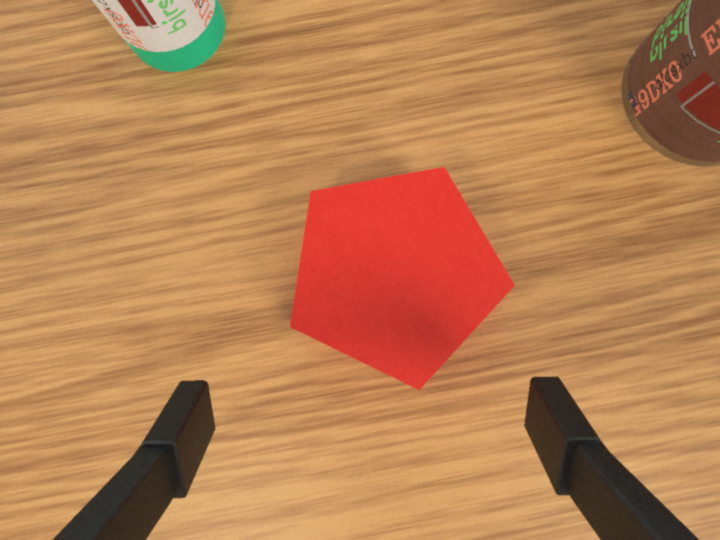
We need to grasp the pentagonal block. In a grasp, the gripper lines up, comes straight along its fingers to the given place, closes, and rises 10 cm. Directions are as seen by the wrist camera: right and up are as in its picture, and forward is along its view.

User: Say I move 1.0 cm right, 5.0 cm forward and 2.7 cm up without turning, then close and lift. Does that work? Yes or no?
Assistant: Yes

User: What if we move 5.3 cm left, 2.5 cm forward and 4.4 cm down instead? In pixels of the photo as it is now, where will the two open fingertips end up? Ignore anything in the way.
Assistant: (80, 511) and (343, 509)

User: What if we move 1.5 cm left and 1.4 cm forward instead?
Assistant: (179, 392) and (464, 389)

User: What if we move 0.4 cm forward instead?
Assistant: (216, 400) and (521, 397)

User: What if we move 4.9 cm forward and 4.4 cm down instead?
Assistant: (251, 482) and (481, 480)

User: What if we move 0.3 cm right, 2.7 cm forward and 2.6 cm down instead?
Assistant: (244, 458) and (506, 456)
